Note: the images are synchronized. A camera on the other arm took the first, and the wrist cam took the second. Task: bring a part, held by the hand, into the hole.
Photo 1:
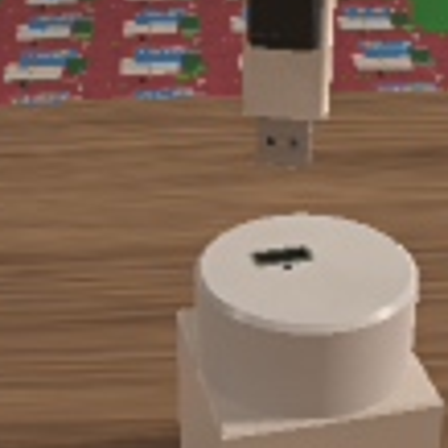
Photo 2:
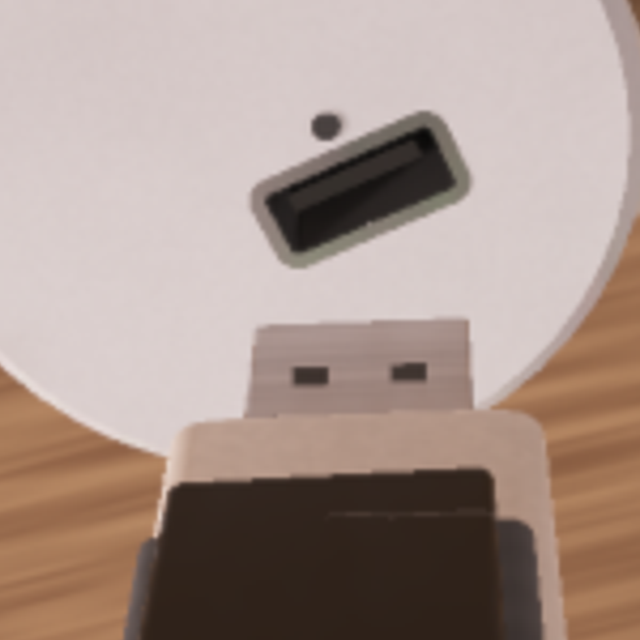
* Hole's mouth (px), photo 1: x=281, y=256
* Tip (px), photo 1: x=282, y=163
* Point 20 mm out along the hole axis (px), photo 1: x=283, y=180
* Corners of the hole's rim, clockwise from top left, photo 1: x=253, y=254, x=304, y=247, x=310, y=258, x=258, y=264
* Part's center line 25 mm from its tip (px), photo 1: x=287, y=56
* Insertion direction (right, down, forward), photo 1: [0.02, 0.85, 0.52]
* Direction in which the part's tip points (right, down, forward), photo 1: [-0.02, 0.89, 0.45]
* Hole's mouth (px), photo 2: x=360, y=191
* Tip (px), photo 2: x=363, y=352
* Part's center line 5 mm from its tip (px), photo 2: x=362, y=402
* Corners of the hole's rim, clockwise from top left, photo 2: x=261, y=197, x=428, y=123, x=459, y=185, x=294, y=257
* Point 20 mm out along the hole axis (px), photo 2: x=359, y=320
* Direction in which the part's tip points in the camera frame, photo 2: [0.00, -0.67, 0.75]
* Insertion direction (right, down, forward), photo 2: [-0.02, -0.60, 0.80]
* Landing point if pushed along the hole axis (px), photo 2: x=363, y=190
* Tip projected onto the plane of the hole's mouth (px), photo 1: x=280, y=256
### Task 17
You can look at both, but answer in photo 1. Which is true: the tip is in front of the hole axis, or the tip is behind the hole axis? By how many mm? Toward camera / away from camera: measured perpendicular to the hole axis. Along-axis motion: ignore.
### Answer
0.0 mm
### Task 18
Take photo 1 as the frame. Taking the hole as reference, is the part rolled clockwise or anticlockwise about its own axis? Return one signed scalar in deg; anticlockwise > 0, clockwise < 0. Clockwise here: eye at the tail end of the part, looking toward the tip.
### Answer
-22.5
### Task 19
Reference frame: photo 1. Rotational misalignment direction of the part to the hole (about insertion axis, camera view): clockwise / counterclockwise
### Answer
clockwise
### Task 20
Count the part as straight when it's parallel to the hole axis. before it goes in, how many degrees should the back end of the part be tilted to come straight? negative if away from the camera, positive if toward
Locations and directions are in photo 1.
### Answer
+4.7°
